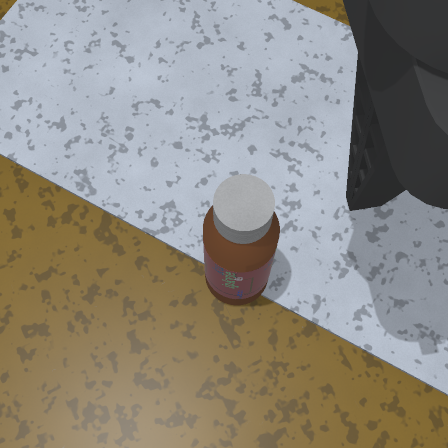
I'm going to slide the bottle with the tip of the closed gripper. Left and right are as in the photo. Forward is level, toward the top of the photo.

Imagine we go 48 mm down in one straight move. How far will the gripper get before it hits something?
All the way
